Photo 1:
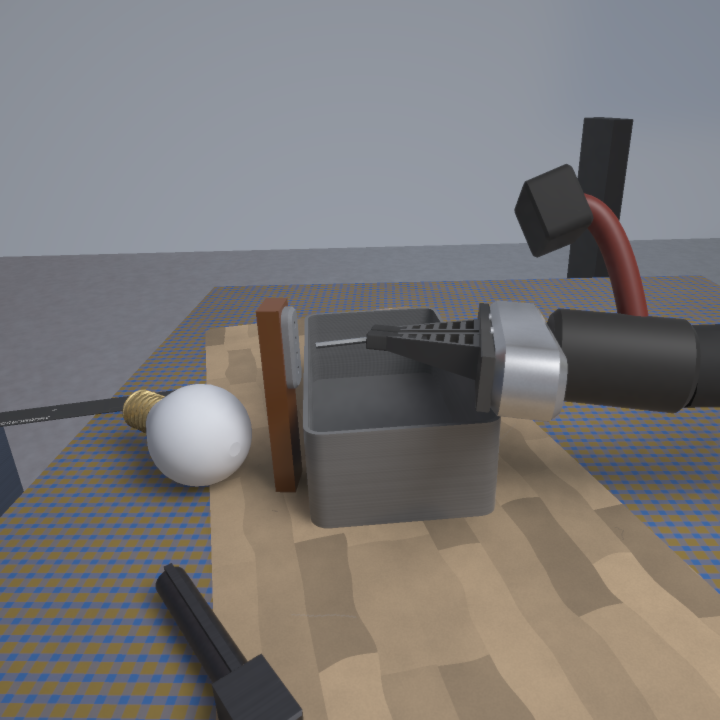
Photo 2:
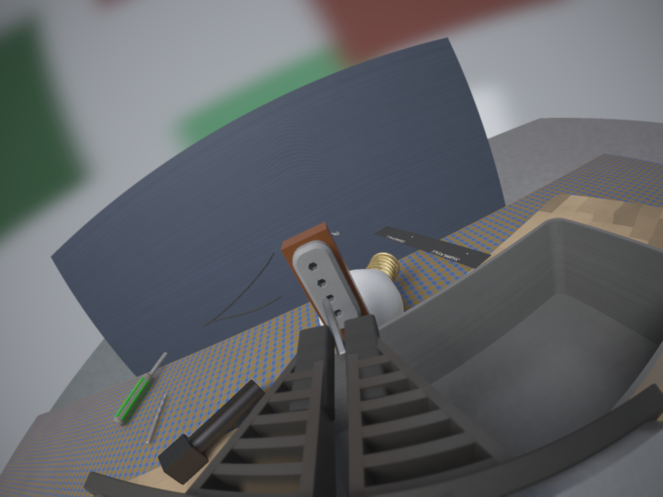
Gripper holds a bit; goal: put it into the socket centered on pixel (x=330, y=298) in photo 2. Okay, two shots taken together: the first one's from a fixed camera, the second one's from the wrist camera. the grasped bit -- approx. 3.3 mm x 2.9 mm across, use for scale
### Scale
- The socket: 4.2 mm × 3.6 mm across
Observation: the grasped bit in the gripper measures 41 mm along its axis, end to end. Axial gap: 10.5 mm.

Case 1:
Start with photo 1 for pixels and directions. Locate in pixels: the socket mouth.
(297, 354)
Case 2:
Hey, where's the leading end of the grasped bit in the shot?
(315, 345)
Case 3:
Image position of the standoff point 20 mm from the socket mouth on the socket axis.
(334, 355)
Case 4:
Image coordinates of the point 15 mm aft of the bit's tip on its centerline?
(343, 342)
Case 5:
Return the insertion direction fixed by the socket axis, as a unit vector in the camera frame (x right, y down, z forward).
[-1.00, 0.00, 0.09]
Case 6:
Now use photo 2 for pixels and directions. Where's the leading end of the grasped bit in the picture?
(325, 301)
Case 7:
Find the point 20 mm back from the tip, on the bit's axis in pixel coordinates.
(333, 323)
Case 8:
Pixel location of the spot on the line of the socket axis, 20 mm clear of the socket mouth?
(333, 324)
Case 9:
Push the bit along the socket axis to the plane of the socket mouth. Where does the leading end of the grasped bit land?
(324, 289)
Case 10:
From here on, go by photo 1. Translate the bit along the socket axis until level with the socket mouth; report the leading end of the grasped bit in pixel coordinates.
(296, 345)
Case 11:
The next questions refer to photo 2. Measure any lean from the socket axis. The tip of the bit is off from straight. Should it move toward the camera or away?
toward
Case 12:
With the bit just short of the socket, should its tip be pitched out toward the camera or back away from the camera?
Out toward the camera
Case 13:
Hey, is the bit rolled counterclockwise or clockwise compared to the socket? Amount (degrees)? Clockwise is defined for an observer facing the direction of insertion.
Hard to tell from this view: somewhere between 28° clockwise and 8° counterclockwise. A closer look or another angle would help.
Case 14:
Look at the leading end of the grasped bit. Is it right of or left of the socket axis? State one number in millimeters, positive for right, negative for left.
-2.1
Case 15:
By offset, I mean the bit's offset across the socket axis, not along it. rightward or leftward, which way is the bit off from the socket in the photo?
leftward
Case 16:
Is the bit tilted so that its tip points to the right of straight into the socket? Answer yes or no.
no
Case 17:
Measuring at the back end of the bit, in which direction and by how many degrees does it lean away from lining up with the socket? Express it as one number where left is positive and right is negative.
-5°
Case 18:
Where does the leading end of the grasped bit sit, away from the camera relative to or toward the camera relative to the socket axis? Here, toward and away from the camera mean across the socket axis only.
toward
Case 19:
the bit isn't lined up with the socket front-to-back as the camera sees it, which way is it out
forward, toward the camera
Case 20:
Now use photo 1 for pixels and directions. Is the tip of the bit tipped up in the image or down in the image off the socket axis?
down
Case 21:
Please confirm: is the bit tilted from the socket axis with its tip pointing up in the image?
no
